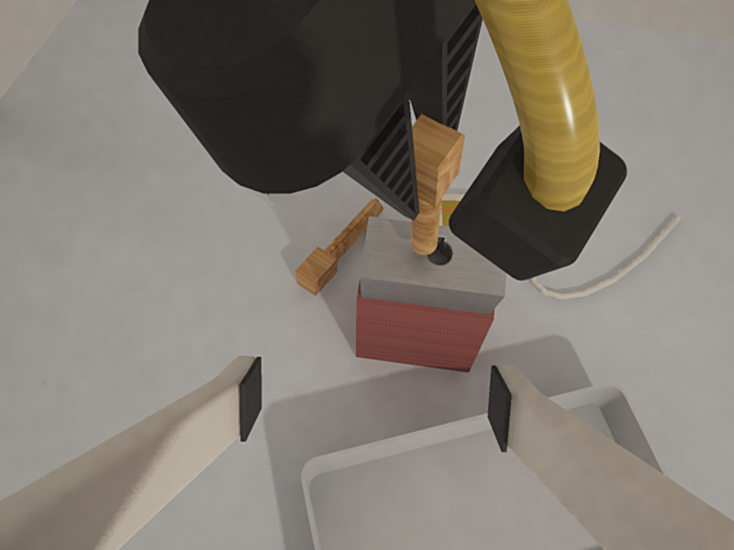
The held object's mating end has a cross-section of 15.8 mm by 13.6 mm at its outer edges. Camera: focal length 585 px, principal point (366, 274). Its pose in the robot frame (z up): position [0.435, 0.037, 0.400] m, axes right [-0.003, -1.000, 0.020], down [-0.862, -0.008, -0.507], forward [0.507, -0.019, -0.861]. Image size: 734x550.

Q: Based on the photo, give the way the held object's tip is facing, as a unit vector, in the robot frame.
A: [0.17, -0.09, -0.98]
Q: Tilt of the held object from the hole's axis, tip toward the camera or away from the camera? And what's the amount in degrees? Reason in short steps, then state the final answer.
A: If it were straight, the held object would be seen about 20° from end-on
It's seen about 24° from end-on
Its tail end leans 24 - 20 = 4° away from the camera, so its tip points toward the camera
Final answer: toward, 4°
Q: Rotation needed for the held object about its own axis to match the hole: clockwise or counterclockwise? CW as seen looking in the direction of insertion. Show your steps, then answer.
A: Across its tip, its midline runs from (413, 236) to (435, 249)
Matched to the hole, that would run from (411, 241) to (437, 244)
So it's rolled about 26° clockwise
Final answer: counterclockwise
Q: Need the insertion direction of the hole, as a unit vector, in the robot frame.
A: [0.24, -0.03, -0.97]
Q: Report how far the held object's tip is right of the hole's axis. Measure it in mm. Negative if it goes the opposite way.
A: -9.3
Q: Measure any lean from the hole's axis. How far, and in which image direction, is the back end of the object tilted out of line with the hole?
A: 4° to the left
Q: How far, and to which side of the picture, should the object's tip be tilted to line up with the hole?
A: 4° to the left
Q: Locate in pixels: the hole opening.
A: (439, 252)
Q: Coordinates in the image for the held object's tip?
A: (424, 243)
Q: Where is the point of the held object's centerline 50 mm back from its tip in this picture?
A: (426, 197)
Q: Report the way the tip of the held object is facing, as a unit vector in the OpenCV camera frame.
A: [0.07, 0.35, 0.93]
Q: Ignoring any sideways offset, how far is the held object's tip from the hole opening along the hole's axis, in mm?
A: 11.1 mm
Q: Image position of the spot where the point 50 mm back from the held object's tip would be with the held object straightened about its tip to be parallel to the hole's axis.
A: (433, 204)
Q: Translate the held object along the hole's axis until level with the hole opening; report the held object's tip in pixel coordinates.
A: (422, 249)
